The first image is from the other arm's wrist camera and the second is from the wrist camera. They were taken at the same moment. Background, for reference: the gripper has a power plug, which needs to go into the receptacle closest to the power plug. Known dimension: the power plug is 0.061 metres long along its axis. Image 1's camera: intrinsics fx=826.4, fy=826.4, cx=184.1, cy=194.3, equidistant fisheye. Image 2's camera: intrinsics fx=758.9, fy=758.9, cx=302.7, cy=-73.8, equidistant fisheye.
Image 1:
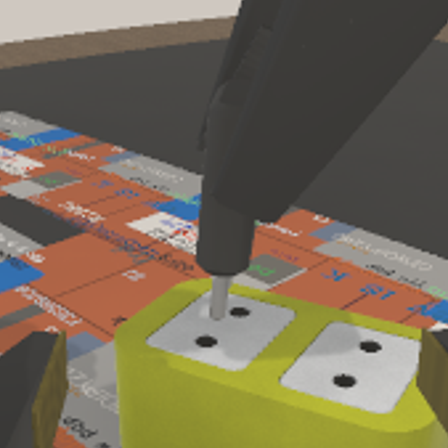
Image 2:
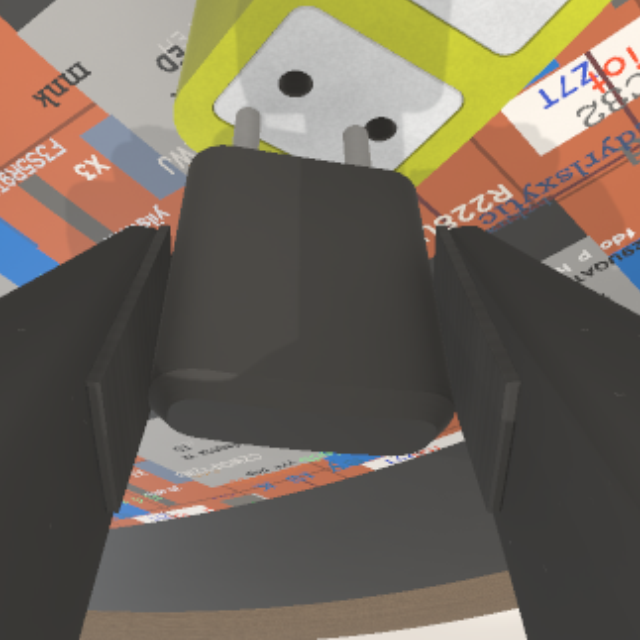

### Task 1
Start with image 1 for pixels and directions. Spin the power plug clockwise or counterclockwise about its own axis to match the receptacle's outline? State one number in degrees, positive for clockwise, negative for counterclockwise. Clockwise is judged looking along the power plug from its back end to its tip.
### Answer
23

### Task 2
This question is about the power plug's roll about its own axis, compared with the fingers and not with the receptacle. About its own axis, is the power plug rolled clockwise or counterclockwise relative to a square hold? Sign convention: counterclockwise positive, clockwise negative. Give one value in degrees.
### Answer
-12

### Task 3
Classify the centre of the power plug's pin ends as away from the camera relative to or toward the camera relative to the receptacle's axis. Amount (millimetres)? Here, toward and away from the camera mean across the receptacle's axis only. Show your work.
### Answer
Image 1: tip at (220, 301), receptacle at (223, 326)
Image 2: tip at (302, 124), receptacle at (339, 107)
Let g be the gap along the axis, d the offset away from image 1's camera, and s the offset to the right in image 1
s ≈ -0.9 mm
In image 1 it looks 7.0 mm out along the axis: 0.87 g + 0.5 d = 7.0
In image 2 it looks -6.6 mm across the axis (right is positive): -0.98 d + 0.18 s = -6.6
Solving: g = 4.3 mm, d = 6.6 mm
=> away, 6.6 mm

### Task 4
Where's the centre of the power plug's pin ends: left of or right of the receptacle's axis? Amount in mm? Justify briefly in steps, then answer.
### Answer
Tip at (220, 301), receptacle at (223, 326)
Gap along the axis ≈ 4.4 mm
Pushed straight in, it lands at (220, 315)
Its miss has a component of 3.2 px left
Scale that way ≈ 3.55 px/mm
Offset = 3.2 / 3.55 = 0.9 mm
=> left, 0.9 mm

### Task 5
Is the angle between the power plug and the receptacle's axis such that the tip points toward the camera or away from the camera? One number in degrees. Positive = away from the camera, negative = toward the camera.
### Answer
0

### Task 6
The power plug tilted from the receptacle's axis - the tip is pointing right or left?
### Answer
left

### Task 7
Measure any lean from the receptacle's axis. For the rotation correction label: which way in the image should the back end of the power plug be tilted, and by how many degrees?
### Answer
Left, 5°
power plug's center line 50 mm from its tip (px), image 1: (237, 131)
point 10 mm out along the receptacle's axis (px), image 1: (223, 294)
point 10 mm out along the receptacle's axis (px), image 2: (341, 145)
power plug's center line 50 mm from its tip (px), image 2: (303, 360)
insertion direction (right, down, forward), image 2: [0.00, -0.46, 0.89]
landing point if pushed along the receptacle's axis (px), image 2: (302, 108)
